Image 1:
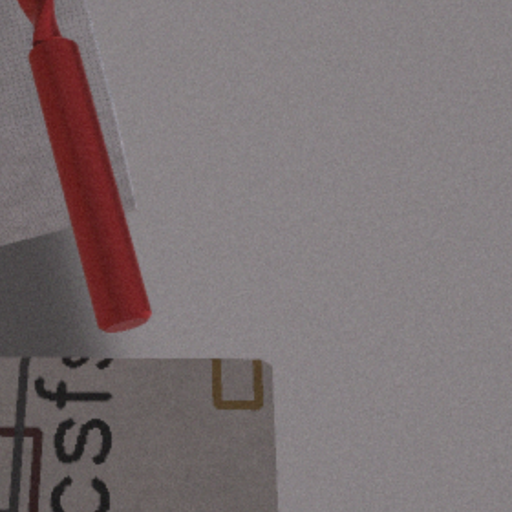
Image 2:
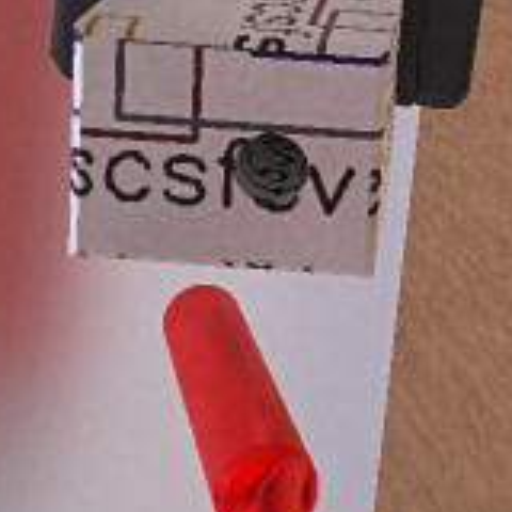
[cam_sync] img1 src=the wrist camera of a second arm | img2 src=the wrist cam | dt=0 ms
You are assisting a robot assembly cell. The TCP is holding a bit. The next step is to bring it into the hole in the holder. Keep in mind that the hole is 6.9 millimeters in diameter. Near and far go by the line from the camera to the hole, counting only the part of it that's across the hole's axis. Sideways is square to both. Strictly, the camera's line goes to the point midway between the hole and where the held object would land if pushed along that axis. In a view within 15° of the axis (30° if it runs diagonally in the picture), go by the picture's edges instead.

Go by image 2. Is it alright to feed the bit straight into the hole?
Not yet. Tilt the bit's back end 12° left and 13° farther from the camera, pivoting on its leading end. Shift the bit 0.5 mm right and 11.1 mm closer to the camera. Then guide it straight in.
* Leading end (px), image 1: [126, 325]
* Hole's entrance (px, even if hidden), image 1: [80, 390]
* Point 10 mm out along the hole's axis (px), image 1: [84, 300]
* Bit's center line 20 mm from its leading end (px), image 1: [86, 174]
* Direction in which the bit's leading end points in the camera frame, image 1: [0.27, 0.93, -0.25]
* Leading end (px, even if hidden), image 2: [201, 319]
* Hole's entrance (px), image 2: [271, 169]
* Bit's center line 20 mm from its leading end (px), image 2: [231, 398]
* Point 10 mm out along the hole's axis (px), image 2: [255, 206]
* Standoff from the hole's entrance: 10.9 mm
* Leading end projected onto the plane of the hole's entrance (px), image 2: [222, 271]
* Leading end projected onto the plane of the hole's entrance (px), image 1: [124, 415]
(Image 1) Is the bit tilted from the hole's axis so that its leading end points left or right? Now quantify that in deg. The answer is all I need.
16° right
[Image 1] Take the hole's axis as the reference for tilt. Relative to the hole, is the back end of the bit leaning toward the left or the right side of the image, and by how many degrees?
Toward the left side, 16 degrees
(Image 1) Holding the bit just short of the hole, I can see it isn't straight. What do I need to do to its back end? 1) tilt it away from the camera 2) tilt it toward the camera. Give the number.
1
